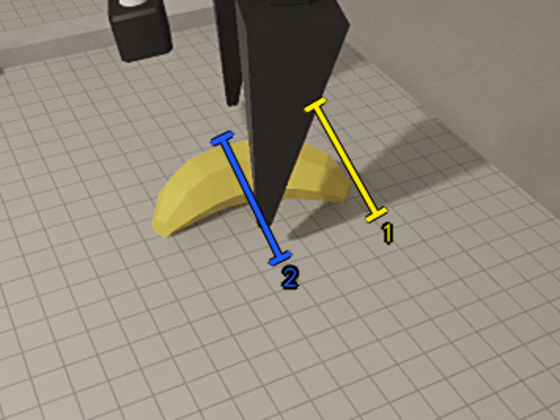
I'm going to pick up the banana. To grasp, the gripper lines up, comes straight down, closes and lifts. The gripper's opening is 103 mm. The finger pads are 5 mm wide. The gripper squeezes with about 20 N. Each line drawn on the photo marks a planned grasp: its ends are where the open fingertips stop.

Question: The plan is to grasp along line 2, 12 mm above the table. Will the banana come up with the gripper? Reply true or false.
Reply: true
